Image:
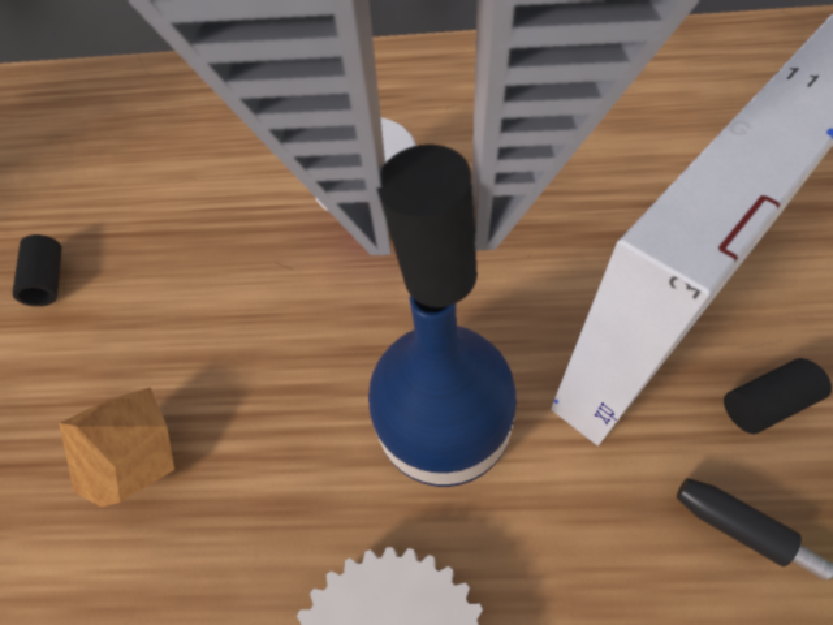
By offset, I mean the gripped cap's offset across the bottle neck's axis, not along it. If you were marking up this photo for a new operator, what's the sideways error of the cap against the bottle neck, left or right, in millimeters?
Right, 2 mm
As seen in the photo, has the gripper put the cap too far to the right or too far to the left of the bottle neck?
It has put it too far to the right.
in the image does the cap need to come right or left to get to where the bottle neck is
left
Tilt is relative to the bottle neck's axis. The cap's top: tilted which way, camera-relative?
Toward the camera.
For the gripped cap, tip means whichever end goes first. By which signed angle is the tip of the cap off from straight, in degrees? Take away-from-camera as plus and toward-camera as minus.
+3°
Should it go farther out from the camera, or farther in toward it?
Farther out from the camera, 2 mm.
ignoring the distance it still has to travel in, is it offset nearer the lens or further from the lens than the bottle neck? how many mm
nearer the lens, 2 mm
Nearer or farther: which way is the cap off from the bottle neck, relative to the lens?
Nearer
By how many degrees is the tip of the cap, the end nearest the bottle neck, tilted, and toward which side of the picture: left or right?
3° to the right
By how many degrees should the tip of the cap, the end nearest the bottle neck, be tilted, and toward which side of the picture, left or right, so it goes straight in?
3° to the left
